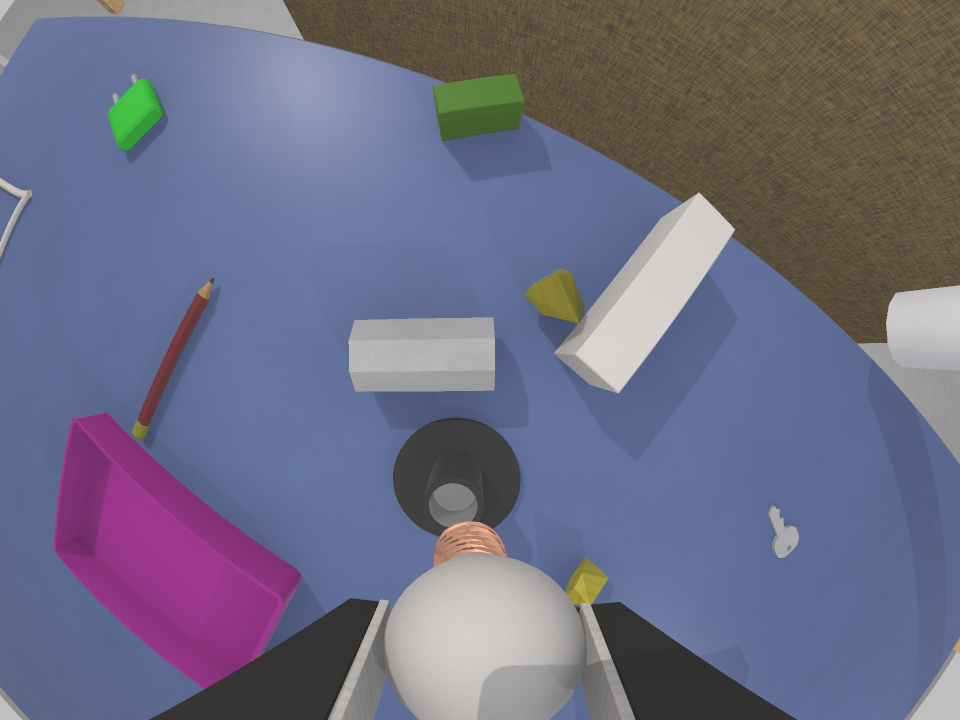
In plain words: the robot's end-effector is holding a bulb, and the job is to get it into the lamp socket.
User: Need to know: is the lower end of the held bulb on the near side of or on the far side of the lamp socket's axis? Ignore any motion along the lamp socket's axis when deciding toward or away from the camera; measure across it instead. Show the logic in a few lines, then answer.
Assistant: Leading end at (469, 550), lamp socket at (453, 506)
Gap along the axis ≈ 54.6 mm
Pushed straight in, it lands at (469, 482)
Its miss has a component of 24.7 px to the near side
Scale that way ≈ 2.53 px/mm
Offset = 24.7 / 2.53 = 9.8 mm
Final answer: Near side
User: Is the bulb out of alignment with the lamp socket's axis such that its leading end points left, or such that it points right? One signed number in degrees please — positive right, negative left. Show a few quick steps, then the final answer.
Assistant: Leading end at (469, 550)
50 mm back along its center line: (493, 703)
If it were straight, that would be at (469, 702)
The difference has a component of 24.5 px right
At about 7.22 px/mm, that's 24.5 / 7.22 = 3.4 mm
Its tail end leans asin(3.4 / 50) = 4° that way, so its leading end points left
Final answer: -4
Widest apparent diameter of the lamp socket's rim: 48 px
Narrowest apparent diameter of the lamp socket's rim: 44 px
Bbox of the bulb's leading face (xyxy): [437, 522, 500, 576]
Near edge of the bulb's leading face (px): (470, 522)
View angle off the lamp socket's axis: 21°
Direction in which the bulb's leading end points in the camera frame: [-0.09, -0.03, 1.00]
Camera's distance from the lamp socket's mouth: 15.9 cm
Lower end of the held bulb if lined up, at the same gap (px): (445, 582)
